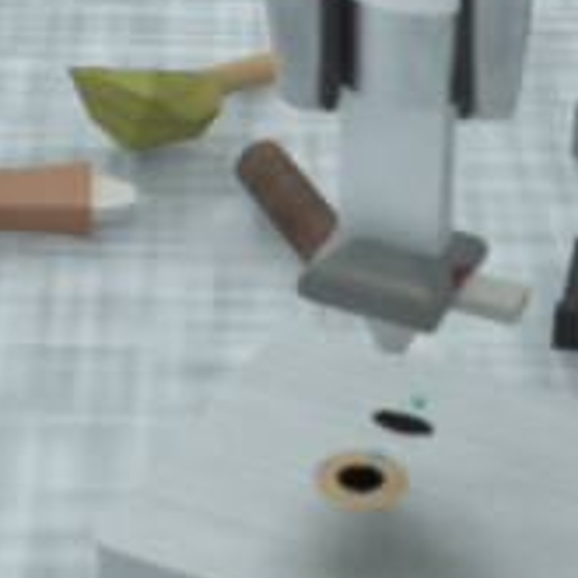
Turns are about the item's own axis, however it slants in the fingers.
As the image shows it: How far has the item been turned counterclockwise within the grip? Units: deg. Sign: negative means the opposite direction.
-16
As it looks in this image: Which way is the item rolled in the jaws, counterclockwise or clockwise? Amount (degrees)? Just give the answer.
16 deg clockwise
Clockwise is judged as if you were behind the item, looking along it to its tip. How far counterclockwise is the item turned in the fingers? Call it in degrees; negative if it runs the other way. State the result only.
-16
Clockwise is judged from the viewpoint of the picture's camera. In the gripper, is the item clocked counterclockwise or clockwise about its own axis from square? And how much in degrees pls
16 deg clockwise
